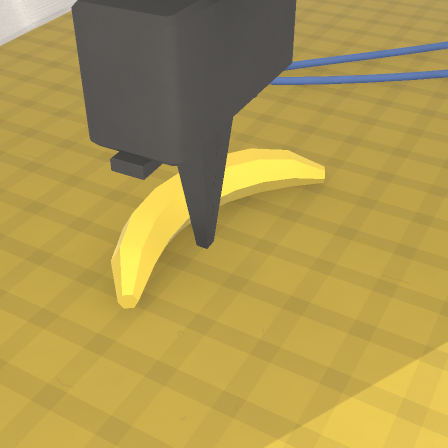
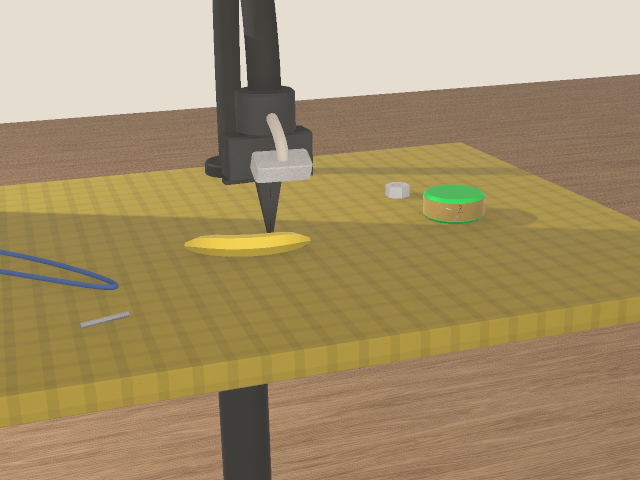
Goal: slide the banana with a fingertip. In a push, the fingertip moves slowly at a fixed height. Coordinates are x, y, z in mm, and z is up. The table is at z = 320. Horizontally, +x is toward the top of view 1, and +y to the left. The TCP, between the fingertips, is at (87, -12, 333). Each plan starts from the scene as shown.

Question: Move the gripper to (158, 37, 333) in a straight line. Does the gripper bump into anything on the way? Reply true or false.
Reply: true

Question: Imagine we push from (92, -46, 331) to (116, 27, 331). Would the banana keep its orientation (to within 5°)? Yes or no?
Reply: No

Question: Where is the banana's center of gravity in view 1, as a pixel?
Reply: (203, 200)

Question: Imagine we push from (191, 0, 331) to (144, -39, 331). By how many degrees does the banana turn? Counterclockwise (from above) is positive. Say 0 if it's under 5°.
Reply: -24

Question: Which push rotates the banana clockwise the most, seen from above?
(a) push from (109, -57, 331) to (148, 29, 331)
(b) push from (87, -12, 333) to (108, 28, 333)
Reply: (b)

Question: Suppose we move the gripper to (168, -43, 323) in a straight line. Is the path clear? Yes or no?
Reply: No
